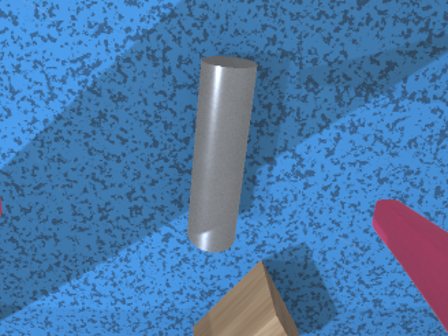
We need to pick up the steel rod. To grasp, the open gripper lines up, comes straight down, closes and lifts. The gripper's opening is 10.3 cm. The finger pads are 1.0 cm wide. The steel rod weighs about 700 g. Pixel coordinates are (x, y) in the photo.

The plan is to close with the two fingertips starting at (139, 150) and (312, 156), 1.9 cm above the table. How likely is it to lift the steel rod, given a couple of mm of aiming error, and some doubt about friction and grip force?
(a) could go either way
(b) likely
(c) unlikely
a
